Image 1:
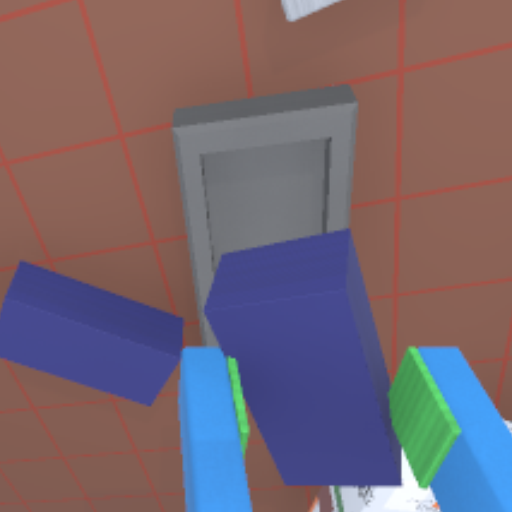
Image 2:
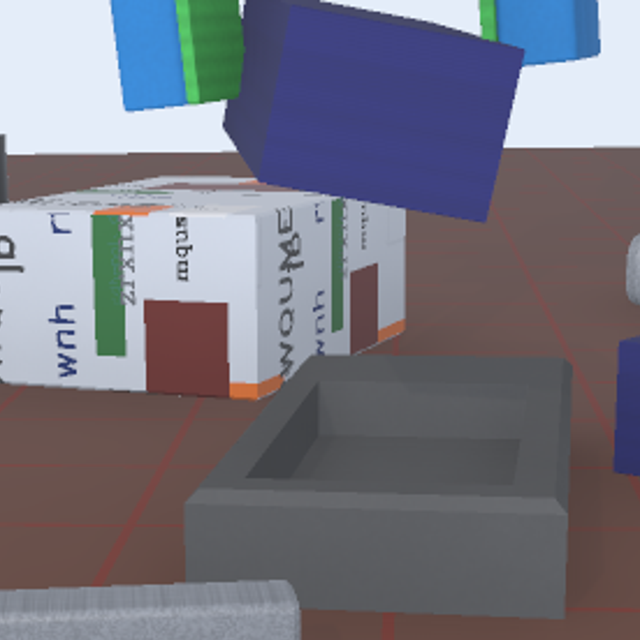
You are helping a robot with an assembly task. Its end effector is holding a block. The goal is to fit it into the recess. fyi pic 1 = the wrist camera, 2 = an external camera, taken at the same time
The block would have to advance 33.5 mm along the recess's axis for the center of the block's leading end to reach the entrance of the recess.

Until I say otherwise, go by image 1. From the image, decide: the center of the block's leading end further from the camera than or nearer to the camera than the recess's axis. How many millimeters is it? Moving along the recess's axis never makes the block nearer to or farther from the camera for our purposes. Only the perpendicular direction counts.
Further, 5.1 mm
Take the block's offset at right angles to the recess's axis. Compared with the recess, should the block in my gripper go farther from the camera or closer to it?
It should go closer to the camera.
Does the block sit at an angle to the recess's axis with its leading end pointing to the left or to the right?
Right
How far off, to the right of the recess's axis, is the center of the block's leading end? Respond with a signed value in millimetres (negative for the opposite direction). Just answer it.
+8.5
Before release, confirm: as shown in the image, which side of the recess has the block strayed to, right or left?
Right
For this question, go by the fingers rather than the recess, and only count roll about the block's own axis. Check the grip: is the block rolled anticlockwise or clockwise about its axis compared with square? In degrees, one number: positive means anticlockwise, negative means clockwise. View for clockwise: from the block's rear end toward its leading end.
+26
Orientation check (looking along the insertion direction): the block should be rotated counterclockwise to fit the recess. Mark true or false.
False
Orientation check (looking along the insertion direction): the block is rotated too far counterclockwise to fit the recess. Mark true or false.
True
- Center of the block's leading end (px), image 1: [316, 342]
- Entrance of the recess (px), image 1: [267, 252]
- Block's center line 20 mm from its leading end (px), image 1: [309, 405]
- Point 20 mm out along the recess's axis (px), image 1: [273, 296]
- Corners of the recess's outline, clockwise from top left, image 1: [200, 154], [331, 137], [322, 331], [220, 337]
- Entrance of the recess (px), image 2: [402, 425]
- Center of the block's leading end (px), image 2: [339, 170]
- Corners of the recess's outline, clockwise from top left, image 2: [318, 380], [528, 384], [513, 485], [244, 478]
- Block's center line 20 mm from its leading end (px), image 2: [370, 15]
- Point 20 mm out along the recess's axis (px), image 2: [404, 277]
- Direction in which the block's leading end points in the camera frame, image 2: [-0.18, 0.93, 0.31]
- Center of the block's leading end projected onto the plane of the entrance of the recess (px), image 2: [339, 418]
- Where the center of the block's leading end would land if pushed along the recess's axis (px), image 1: [300, 260]
